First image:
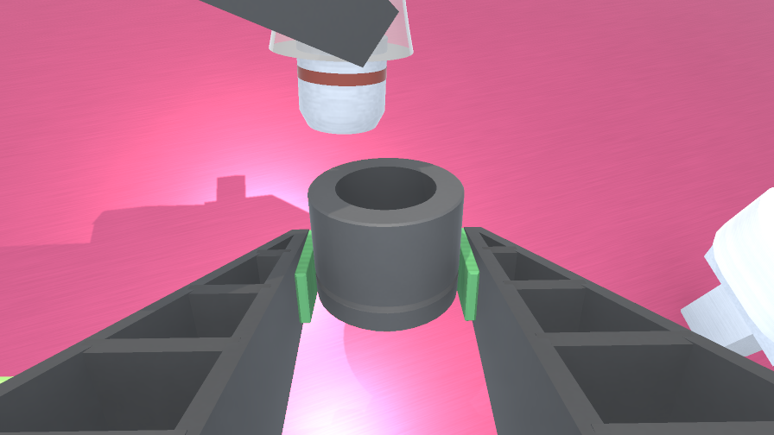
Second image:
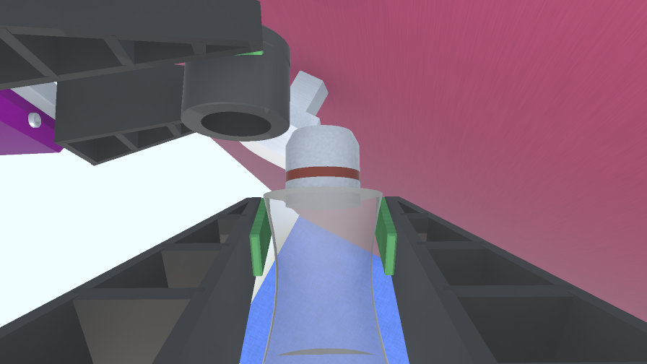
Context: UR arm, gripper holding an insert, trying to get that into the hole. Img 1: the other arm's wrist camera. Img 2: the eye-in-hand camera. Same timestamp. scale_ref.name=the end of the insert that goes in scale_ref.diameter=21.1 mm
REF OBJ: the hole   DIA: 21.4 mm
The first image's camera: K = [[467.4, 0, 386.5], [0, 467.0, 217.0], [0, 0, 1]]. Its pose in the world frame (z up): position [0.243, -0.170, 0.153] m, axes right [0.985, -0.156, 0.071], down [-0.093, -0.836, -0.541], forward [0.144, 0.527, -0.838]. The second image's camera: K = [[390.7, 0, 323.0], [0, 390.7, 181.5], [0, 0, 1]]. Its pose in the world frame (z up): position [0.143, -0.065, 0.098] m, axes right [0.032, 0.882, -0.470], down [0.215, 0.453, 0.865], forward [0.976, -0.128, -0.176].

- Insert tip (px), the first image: [342, 123]
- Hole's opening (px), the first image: [385, 186]
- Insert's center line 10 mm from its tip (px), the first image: [342, 83]
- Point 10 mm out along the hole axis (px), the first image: [385, 141]
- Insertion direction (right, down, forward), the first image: [0.01, 0.87, 0.49]
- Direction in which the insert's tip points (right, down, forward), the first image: [-0.04, 0.88, 0.47]
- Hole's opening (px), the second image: [236, 125]
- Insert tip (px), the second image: [322, 134]
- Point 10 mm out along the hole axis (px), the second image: [235, 156]
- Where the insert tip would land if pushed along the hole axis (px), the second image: [322, 115]
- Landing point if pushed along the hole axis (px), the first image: [343, 144]
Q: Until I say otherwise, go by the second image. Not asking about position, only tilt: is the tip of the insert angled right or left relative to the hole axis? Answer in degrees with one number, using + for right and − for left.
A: -1
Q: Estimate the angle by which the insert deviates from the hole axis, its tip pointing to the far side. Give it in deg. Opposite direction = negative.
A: -3
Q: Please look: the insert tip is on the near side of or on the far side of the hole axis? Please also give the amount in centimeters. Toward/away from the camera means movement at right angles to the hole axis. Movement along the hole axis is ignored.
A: Near side, 1.04 cm
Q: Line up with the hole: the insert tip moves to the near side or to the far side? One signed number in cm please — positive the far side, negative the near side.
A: +1.04
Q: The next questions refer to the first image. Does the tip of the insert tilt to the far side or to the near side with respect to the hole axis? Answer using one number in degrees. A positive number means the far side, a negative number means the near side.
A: -1
